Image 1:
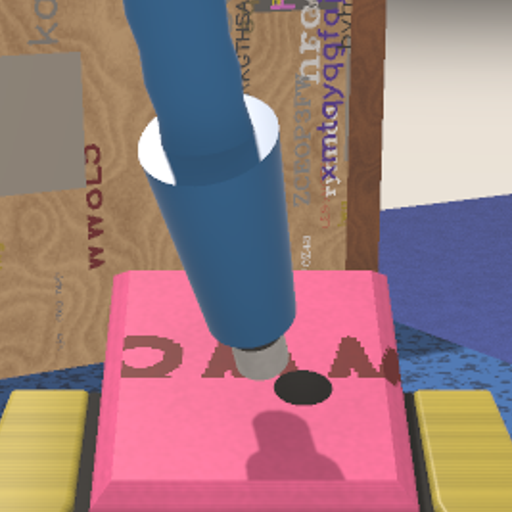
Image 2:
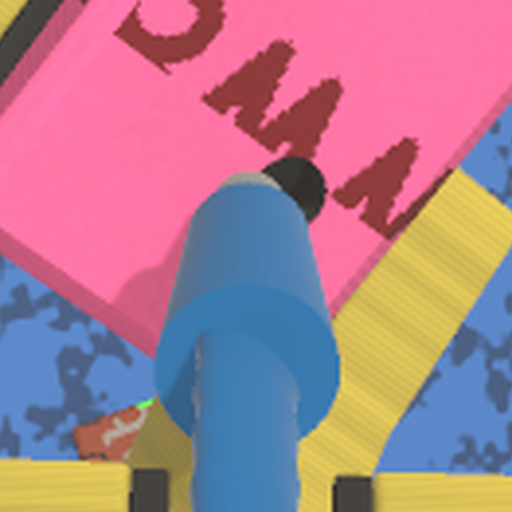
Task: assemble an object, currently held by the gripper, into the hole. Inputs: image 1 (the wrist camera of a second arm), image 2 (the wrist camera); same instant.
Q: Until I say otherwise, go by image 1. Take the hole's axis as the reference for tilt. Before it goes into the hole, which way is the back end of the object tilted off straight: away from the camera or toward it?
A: The back end is tilted 11° toward the camera.
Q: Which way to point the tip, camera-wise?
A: Toward the camera.
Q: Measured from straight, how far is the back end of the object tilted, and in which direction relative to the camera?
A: 11°, toward the camera
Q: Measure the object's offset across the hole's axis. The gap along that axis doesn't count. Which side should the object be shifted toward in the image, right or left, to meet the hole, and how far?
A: Right, 3.8 mm
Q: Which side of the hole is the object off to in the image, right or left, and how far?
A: Left, 3.8 mm
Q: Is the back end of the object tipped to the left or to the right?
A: left
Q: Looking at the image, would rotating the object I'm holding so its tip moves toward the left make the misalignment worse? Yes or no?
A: No
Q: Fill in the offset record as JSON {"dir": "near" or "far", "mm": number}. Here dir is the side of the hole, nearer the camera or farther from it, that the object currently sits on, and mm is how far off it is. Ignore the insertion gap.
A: {"dir": "near", "mm": 1.7}
